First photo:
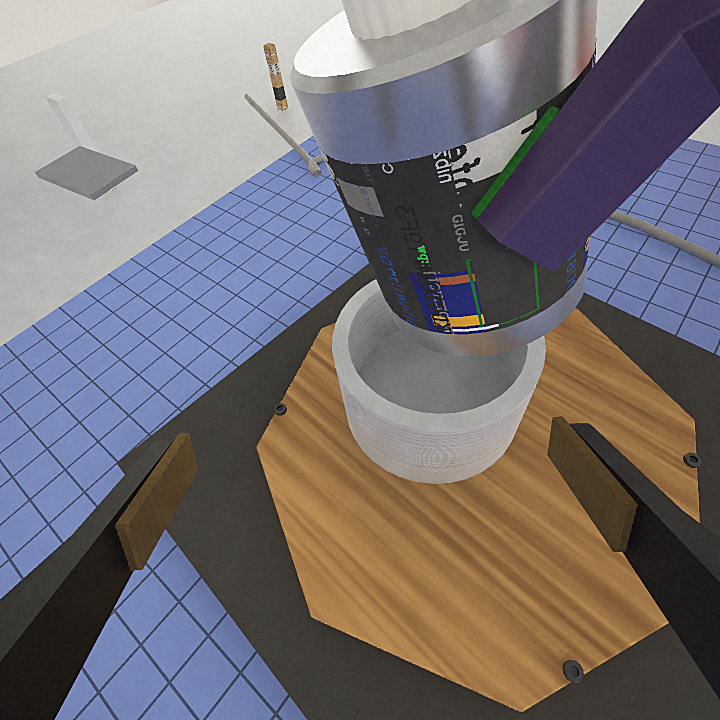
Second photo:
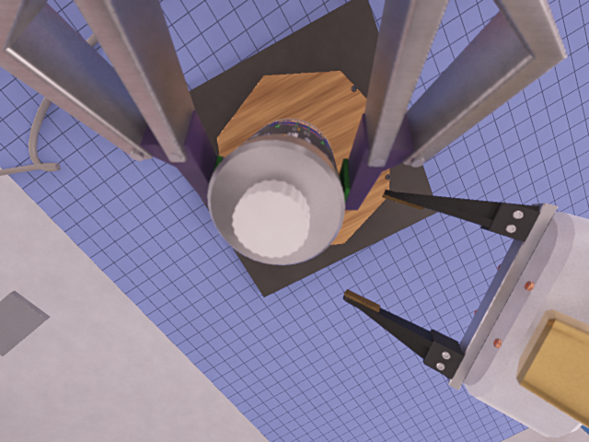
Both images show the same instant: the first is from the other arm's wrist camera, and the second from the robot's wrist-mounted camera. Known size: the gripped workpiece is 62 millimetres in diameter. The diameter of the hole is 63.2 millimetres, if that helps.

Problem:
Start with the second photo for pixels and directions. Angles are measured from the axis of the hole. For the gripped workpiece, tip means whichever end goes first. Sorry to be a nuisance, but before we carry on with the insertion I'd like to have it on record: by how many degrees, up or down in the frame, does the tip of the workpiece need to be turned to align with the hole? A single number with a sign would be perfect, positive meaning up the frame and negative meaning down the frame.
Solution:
-13°
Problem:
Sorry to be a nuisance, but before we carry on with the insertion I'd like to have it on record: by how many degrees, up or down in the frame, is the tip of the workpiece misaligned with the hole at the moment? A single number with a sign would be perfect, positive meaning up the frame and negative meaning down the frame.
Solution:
+13°
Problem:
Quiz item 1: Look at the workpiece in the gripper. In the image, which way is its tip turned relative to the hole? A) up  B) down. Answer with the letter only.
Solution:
A
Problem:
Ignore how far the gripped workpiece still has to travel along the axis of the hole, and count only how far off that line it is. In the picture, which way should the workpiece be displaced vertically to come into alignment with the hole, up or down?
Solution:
Down
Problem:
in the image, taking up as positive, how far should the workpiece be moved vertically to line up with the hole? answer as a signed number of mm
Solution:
-16.0 mm
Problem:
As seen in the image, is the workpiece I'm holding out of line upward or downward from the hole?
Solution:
upward
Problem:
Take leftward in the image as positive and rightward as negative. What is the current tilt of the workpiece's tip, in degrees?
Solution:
-8°
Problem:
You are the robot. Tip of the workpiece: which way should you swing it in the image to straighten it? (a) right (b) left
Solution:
b
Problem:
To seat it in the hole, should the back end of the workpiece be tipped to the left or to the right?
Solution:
right
